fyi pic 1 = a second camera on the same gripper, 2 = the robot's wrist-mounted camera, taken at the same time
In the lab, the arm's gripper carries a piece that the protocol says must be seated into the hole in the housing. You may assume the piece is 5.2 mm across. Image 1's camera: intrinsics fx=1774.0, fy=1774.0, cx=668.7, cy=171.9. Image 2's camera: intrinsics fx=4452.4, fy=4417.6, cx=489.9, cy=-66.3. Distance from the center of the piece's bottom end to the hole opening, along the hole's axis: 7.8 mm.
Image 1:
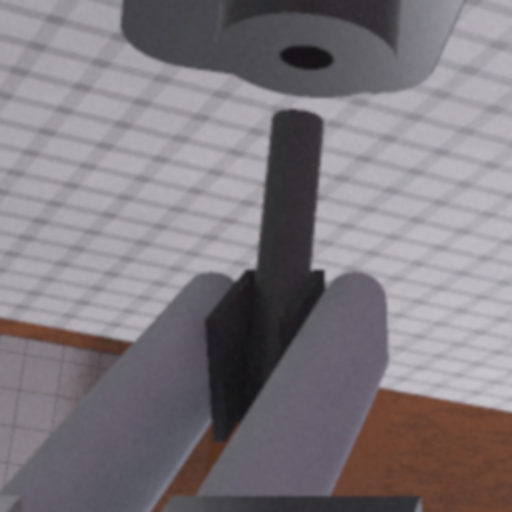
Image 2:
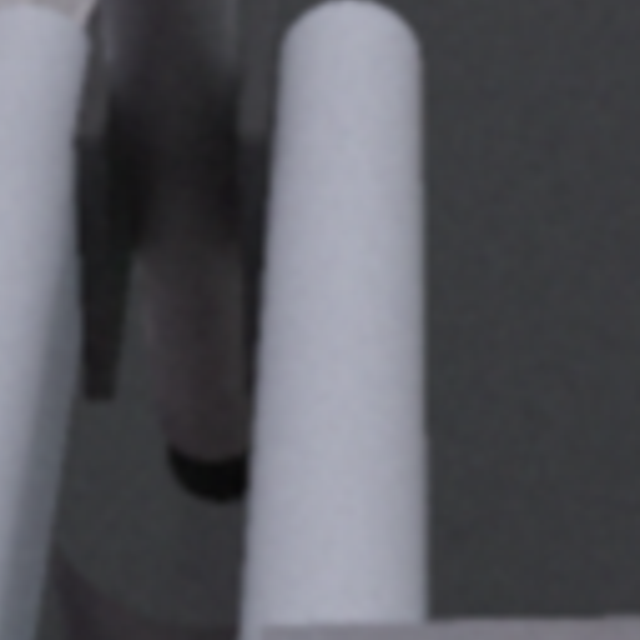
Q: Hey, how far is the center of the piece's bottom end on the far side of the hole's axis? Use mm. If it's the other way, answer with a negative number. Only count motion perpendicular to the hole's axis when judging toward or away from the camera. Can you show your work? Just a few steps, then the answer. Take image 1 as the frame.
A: Image 1: tip at (298, 120), hole at (306, 57)
Image 2: tip at (213, 408), hole at (223, 451)
Let g be the gap along the axis, d the offset away from image 1's camera, and s the offset to the right in image 1
s ≈ -0.2 mm
In image 1 it looks 6.3 mm out along the axis: 0.88 g + 0.47 d = 6.3
In image 2 it looks 2.0 mm out along the axis: 0.42 g + 0.86 d + 0.3 s = 2.0
Solving: g = 8.0 mm, d = -1.5 mm
Final answer: -1.5
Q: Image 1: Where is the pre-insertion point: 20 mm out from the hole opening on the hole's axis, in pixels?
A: (289, 240)
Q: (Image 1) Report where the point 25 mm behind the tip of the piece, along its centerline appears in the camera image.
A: (274, 361)
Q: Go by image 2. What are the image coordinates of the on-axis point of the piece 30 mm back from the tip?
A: (177, 91)
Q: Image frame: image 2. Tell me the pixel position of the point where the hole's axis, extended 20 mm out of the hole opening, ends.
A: (202, 261)
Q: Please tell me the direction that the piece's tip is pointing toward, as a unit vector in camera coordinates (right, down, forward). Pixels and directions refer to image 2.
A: [0.00, 0.52, 0.85]
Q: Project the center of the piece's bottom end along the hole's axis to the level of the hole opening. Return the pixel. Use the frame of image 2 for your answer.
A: (221, 478)
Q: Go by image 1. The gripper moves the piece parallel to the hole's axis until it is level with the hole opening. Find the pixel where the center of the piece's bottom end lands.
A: (304, 51)
